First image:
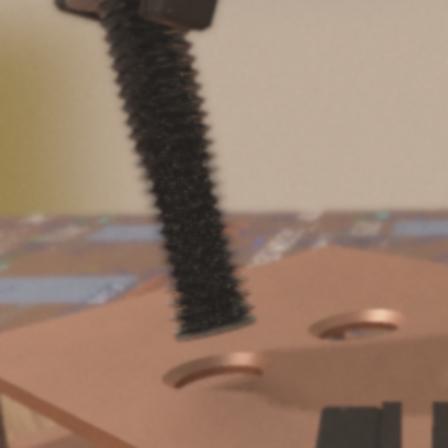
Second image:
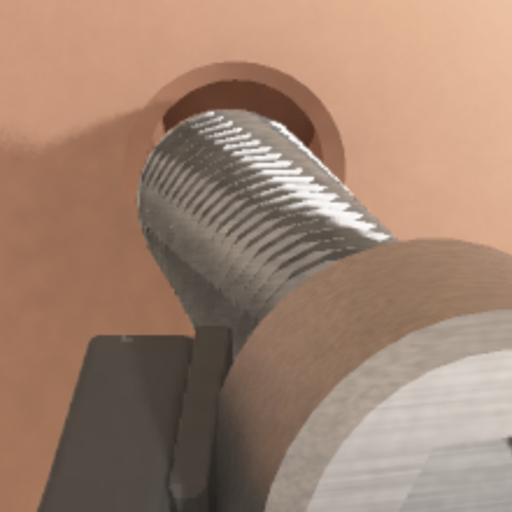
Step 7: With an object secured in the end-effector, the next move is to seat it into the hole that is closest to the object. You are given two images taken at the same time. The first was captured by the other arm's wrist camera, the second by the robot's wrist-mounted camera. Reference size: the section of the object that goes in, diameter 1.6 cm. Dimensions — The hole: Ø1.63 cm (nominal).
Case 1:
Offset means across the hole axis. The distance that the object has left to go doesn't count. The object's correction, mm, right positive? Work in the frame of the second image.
1 mm
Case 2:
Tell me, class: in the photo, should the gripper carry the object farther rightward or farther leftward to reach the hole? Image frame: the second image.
It should carry it farther rightward.
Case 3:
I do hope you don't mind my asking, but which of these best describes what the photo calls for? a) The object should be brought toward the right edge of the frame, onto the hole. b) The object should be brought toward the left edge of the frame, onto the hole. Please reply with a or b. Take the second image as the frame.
a
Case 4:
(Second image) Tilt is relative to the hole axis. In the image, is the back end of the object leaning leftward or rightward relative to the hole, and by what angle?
Rightward, 12°
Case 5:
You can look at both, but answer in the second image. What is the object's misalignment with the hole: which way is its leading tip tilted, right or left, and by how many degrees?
Left, 12 degrees
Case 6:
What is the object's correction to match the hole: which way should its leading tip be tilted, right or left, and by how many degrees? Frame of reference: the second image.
Right, 12 degrees
